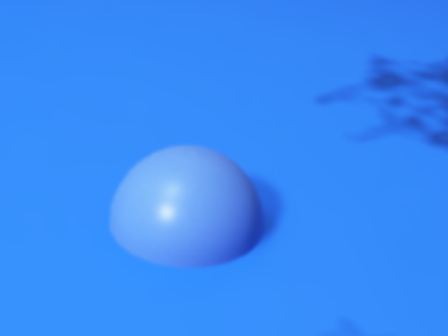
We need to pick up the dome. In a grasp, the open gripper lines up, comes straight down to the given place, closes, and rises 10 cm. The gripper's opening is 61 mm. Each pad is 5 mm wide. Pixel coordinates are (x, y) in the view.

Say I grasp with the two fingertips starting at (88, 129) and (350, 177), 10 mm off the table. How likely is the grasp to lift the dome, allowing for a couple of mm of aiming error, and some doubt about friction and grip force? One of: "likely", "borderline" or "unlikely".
unlikely
